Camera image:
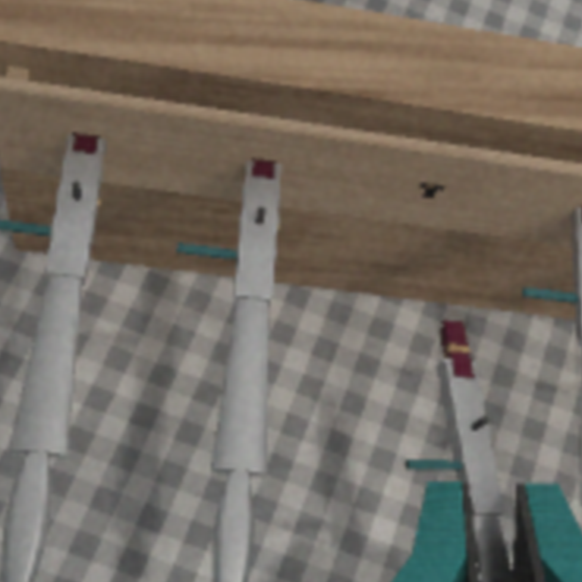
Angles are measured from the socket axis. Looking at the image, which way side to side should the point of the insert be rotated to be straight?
Right
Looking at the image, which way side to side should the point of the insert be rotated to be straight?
Right
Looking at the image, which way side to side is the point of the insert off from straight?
Left
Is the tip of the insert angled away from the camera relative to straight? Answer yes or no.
no
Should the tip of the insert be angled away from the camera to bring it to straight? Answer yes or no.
yes
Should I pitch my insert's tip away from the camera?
Yes.
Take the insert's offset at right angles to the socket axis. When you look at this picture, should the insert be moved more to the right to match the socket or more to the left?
left
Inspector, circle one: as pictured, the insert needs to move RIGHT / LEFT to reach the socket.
Left
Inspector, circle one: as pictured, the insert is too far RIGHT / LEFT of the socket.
Right
